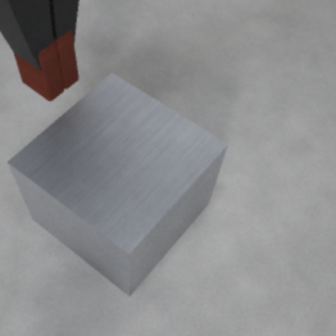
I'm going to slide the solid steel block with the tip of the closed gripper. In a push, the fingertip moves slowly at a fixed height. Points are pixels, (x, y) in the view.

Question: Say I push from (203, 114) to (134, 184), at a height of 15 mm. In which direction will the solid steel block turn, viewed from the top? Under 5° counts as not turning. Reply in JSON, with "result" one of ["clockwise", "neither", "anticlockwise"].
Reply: {"result": "neither"}
